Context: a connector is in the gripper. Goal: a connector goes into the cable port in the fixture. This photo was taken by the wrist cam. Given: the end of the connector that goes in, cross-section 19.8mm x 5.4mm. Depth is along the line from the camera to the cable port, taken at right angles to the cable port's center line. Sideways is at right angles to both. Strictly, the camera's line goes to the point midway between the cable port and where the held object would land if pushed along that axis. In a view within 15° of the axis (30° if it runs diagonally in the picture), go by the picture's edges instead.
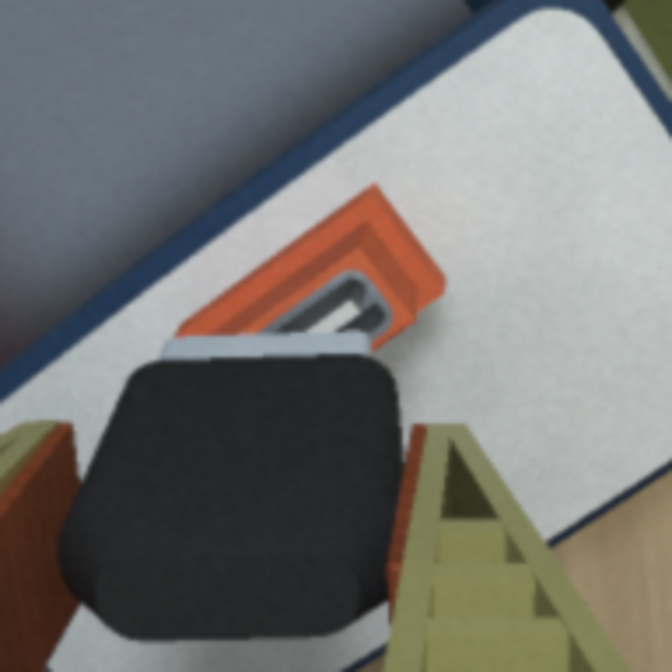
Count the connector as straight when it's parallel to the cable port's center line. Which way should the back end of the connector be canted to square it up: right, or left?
It should be canted left.
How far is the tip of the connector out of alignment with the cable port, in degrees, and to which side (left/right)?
4 degrees, left
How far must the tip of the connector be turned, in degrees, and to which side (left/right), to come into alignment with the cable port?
4 degrees, right
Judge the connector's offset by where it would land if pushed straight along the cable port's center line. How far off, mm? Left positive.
2.0 mm
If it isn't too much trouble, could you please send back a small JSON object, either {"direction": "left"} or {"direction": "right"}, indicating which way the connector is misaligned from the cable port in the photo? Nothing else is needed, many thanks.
{"direction": "left"}
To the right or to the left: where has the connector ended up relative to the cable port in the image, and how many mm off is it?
To the left, 2.0 mm
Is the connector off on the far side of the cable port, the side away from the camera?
No
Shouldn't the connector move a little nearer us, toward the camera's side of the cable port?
No
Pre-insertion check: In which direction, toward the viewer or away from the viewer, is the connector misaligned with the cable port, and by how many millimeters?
Toward the viewer, 1.0 mm
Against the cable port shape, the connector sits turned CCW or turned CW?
CW
